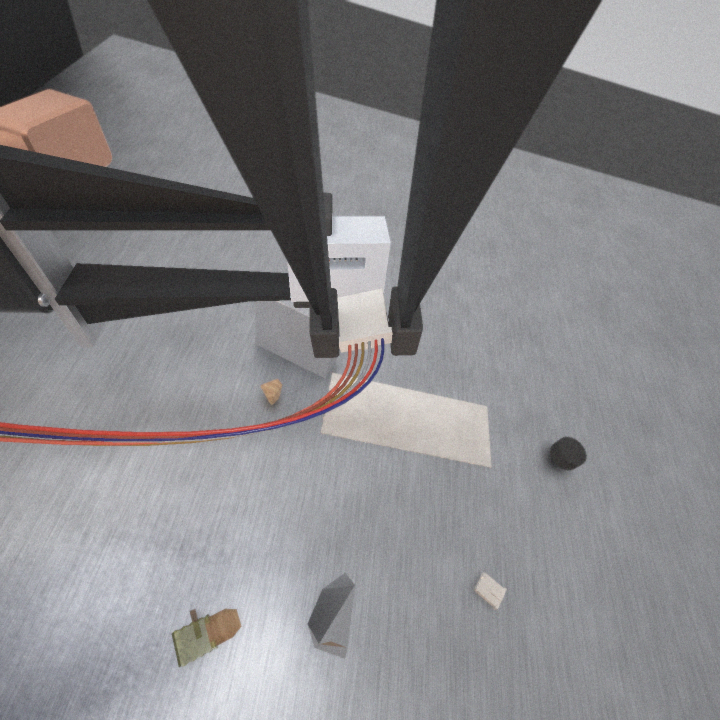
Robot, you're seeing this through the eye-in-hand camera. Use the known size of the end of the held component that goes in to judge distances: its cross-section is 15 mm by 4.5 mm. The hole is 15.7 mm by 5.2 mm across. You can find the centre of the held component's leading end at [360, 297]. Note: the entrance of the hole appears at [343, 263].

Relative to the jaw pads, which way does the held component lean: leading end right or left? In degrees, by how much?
2° left

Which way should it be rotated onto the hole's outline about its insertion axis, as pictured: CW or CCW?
CW

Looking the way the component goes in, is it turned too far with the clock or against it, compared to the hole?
Against it

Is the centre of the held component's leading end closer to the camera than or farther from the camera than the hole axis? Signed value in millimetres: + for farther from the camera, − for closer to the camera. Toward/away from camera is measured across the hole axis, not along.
+0.5

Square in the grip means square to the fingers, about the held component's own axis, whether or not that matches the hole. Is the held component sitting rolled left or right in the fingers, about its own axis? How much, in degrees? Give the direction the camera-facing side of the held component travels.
12° left

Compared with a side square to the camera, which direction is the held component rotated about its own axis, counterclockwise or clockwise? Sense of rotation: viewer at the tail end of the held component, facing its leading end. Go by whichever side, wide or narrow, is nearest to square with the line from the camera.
counterclockwise

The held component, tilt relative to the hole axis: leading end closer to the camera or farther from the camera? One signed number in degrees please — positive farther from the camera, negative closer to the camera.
-1

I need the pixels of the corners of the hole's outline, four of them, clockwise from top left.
[320, 257], [365, 257], [364, 269], [320, 269]

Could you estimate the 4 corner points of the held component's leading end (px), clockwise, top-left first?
[336, 297], [382, 287], [384, 297], [340, 306]

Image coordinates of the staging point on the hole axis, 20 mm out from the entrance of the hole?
[347, 303]

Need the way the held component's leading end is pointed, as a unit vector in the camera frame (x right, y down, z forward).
[-0.08, -0.78, 0.61]

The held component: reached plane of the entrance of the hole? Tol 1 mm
no

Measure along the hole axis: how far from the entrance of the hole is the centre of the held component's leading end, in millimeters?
17.4 mm

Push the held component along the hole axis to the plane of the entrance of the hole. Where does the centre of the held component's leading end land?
[356, 263]
